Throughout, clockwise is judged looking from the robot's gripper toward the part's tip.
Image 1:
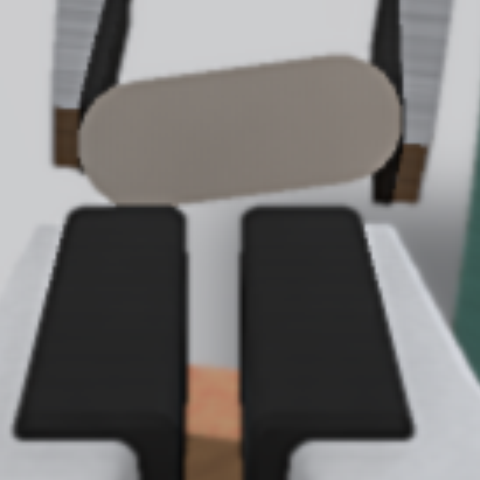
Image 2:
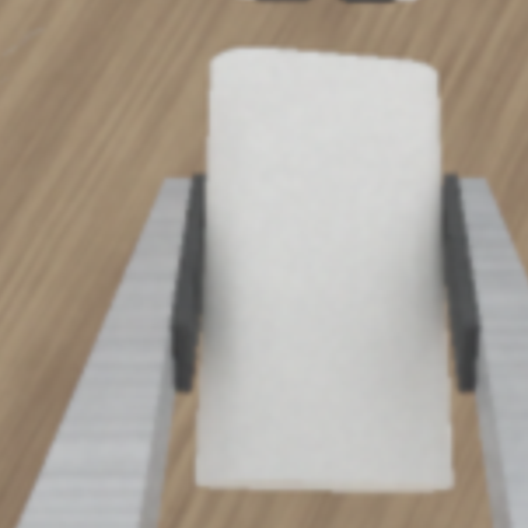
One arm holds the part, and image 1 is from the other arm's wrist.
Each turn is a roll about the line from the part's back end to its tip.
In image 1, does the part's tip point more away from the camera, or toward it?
toward
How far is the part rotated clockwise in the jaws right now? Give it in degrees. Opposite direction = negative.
+13
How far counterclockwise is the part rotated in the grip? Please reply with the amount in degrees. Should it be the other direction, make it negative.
-13
